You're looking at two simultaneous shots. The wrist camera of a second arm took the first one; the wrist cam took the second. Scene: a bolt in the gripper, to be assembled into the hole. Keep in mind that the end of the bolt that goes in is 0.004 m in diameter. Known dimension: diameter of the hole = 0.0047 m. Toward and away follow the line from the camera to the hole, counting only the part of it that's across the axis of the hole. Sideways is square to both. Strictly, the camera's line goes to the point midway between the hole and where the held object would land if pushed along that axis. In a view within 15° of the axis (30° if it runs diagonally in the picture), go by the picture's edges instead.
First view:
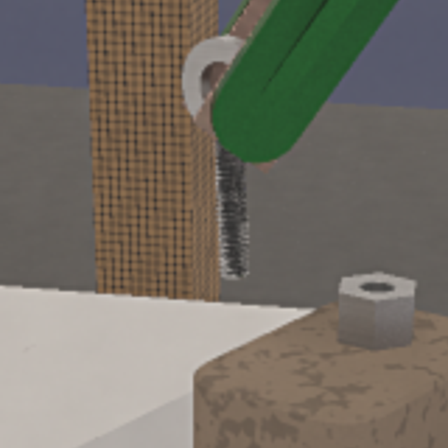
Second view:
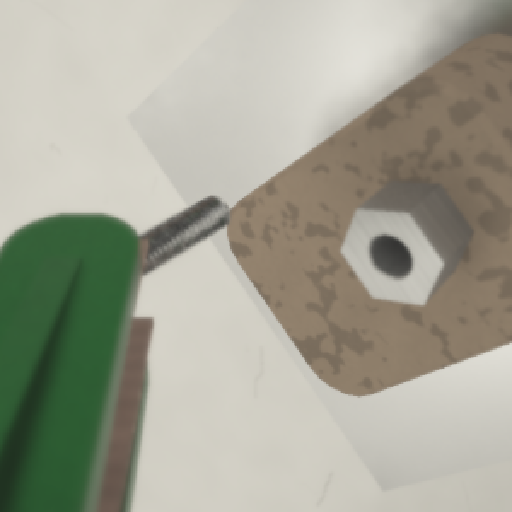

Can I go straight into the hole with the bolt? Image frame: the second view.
Not yet. Tilt the bolt's back end 3 degrees down in the image, pivoting on its tip. Move the bolt 14.8 mm down in the image and 12.9 mm towards the camera. Then guide it straight in.
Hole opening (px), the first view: (377, 286)
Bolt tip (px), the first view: (235, 274)
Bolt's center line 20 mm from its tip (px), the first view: (228, 122)
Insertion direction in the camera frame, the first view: [-0.01, 0.86, 0.51]
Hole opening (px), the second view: (390, 257)
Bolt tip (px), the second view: (218, 211)
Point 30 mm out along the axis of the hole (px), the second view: (199, 440)
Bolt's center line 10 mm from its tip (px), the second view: (153, 248)
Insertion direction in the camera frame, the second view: [0.58, -0.37, 0.73]
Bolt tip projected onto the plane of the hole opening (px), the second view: (232, 201)
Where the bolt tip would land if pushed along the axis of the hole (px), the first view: (235, 293)
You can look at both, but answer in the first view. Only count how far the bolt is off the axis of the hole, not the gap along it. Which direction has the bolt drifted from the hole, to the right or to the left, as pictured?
It has drifted to the left.
